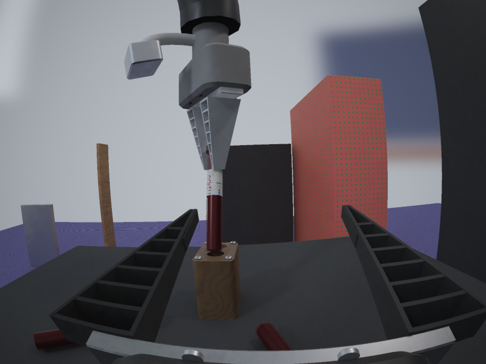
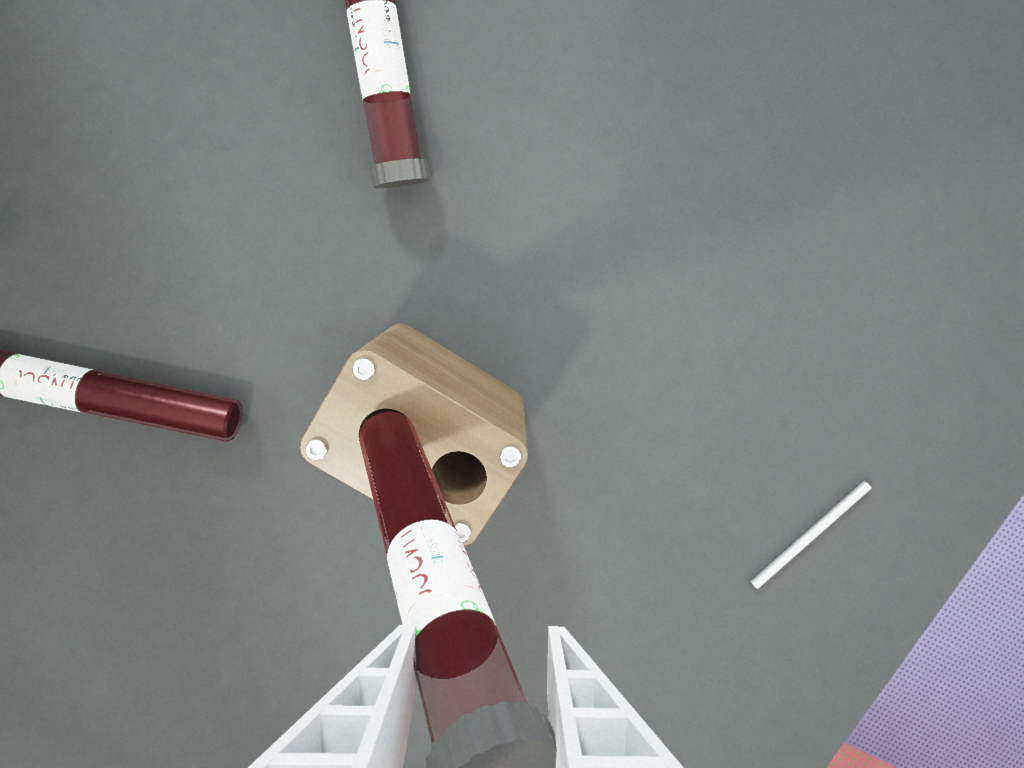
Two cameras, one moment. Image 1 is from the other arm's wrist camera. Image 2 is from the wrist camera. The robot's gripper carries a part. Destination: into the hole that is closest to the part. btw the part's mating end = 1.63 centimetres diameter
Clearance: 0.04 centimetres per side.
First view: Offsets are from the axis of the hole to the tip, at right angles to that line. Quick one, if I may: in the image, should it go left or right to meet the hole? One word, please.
right
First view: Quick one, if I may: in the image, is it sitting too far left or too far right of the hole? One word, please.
left
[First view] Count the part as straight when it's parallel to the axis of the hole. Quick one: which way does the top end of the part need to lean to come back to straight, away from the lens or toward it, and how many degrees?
Toward the lens, 21°
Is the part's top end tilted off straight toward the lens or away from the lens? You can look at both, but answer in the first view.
Away from the lens, 21 degrees.
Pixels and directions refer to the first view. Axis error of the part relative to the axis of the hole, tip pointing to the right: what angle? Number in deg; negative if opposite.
-4
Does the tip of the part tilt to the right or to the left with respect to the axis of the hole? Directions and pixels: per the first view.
left
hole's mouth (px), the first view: (215, 253)
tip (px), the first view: (214, 251)
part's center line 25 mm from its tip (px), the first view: (214, 226)
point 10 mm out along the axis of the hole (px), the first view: (214, 244)
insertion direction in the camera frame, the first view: [0.04, 1.00, 0.07]
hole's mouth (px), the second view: (387, 436)
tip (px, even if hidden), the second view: (387, 435)
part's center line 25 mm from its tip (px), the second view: (401, 479)
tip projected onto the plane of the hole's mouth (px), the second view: (388, 432)
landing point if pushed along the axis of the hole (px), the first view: (214, 253)
